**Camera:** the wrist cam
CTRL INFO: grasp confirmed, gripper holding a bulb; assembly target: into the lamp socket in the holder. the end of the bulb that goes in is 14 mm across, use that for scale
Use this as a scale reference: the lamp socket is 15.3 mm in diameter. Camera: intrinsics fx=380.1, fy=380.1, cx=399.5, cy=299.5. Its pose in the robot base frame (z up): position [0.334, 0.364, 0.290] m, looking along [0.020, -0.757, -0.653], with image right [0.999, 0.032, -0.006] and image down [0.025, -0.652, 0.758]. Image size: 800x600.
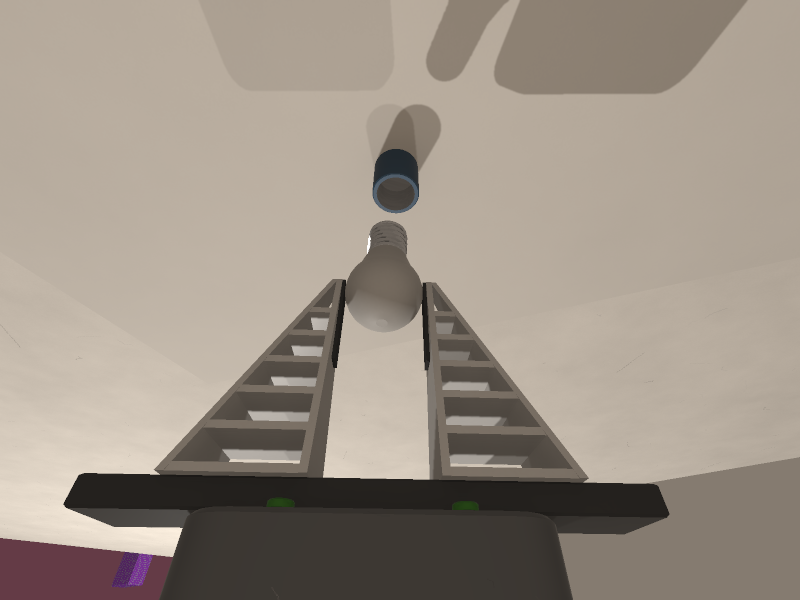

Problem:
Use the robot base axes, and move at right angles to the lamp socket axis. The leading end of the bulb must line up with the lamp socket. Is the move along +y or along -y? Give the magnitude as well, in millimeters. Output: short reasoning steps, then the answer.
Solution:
Move right ≈ 2.4 mm, along [1.00, -0.01, 0.00]
Move farther from the camera ≈ -0.8 mm, along [-0.01, -1.00, 0.00]
y: 2.4 × -0.01 + -0.8 × -1.0 = 0.8 mm
Answer: +y, 0.8 mm
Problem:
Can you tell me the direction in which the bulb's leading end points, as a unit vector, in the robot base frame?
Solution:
[0.02, -0.04, -1.00]
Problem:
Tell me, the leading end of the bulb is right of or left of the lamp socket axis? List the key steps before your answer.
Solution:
Leading end at [388, 235], lamp socket at [395, 194]
Gap along the axis ≈ 24.6 mm
Pushed straight in, it lands at [389, 196]
Its miss has a component of 5.9 px left
Scale that way ≈ 2.48 px/mm
Offset = 5.9 / 2.48 = 2.4 mm
Answer: Left
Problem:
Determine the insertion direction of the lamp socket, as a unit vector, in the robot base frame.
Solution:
[0.00, 0.00, -1.00]
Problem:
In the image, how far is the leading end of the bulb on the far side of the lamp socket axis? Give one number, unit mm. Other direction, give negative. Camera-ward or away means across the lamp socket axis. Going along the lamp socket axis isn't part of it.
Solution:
0.8
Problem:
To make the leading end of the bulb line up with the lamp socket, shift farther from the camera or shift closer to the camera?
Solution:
Closer
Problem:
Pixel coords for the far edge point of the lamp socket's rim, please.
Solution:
[395, 210]
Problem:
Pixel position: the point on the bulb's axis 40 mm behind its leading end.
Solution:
[382, 320]
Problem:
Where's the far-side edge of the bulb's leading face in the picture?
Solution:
[387, 249]
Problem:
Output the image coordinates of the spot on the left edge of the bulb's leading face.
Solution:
[369, 234]
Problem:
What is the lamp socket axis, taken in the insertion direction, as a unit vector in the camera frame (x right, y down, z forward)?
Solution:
[0.01, -0.76, 0.65]
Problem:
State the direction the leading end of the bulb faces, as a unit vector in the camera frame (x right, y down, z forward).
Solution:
[0.02, -0.73, 0.68]
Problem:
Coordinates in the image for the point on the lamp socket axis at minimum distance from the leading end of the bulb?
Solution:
[394, 233]
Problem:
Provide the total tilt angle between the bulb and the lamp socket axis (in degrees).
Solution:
2 deg
